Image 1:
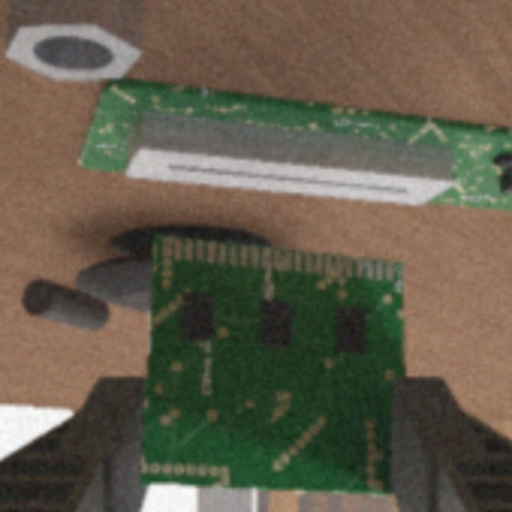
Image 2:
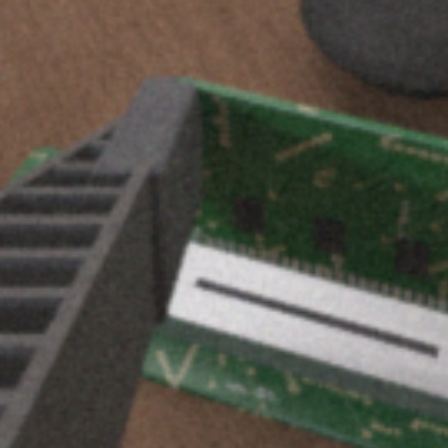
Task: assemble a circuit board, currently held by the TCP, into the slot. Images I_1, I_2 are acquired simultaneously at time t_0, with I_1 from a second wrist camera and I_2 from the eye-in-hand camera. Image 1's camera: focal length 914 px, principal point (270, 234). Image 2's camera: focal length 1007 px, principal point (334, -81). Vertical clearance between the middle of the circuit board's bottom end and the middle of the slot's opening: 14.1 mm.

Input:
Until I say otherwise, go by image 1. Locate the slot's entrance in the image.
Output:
(292, 179)
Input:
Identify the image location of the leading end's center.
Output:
(282, 249)
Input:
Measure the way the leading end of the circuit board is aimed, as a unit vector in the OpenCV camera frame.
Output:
[0.02, -0.94, 0.33]
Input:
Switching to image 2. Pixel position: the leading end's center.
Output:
(322, 276)
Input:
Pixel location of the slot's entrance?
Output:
(312, 316)
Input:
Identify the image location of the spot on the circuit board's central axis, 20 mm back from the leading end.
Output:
(324, 206)
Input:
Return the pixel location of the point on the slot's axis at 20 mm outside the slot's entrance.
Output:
(311, 244)
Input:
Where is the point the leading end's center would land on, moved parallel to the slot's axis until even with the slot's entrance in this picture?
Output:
(323, 325)
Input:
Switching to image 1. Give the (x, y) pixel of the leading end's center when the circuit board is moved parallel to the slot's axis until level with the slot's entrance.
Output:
(282, 176)
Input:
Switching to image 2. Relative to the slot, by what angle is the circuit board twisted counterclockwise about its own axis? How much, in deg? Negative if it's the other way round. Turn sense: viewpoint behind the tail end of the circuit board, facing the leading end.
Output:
2
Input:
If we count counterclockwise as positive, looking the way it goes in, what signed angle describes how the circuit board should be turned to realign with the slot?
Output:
-2°
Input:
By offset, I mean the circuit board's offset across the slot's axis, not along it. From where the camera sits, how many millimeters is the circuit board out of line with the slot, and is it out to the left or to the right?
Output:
1.9 mm, to the right
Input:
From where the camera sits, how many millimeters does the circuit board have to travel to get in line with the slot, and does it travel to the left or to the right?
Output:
1.9 mm, to the left
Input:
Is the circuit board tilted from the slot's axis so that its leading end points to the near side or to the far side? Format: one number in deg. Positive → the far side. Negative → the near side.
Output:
5
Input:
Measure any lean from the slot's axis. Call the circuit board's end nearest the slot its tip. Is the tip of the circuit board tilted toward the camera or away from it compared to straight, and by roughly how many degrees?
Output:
Away from the camera, 5°
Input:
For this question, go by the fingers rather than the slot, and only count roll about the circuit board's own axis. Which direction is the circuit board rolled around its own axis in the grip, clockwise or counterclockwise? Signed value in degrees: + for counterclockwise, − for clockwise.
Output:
-16
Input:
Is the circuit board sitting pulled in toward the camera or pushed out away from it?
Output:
Pulled in toward the camera, 2.0 mm.
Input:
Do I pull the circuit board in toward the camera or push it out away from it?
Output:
Push it out away from the camera, 2.0 mm.
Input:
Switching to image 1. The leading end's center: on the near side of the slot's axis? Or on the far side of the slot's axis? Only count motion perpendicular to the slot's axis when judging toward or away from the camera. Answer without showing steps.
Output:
Near side
